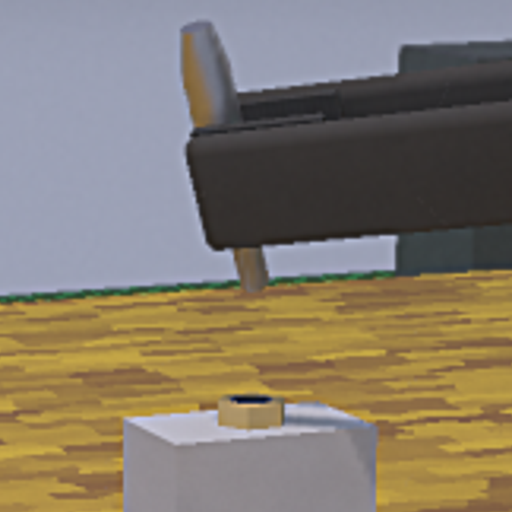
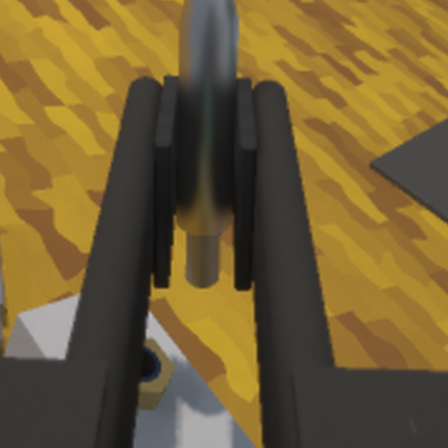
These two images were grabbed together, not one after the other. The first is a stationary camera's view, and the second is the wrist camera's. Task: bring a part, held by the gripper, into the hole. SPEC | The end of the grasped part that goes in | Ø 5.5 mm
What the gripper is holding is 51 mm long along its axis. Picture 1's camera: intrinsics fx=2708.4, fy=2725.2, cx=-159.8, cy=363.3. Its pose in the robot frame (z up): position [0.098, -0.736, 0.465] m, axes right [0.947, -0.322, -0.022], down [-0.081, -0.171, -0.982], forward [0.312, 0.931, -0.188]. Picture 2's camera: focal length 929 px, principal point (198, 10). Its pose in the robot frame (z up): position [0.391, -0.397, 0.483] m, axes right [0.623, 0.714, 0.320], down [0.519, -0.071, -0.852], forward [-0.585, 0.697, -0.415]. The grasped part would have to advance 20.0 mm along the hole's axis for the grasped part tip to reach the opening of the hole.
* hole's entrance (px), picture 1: (251, 399)
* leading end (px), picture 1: (256, 287)
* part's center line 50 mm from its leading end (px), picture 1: (197, 32)
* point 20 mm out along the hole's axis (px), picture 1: (251, 291)
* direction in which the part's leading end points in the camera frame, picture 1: [0.27, 0.88, 0.39]
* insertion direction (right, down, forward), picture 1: [0.02, 0.98, 0.19]
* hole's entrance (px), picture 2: (139, 362)
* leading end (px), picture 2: (202, 281)
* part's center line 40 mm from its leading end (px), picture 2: (208, 47)
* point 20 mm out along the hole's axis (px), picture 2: (175, 275)
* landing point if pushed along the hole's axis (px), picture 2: (164, 367)
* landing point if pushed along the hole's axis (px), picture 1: (255, 395)
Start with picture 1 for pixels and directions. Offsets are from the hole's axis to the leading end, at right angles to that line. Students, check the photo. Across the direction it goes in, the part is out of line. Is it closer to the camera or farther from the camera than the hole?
Farther
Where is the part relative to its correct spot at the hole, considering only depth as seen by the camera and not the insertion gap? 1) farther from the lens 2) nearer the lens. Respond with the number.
1
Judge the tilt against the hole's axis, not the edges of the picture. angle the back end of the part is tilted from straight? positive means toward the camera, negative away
+15°
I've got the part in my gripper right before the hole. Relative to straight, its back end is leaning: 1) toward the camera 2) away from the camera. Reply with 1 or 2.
1
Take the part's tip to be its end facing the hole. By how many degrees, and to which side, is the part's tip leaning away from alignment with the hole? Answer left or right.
12 degrees, right
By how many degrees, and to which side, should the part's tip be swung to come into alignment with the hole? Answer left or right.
12 degrees, left
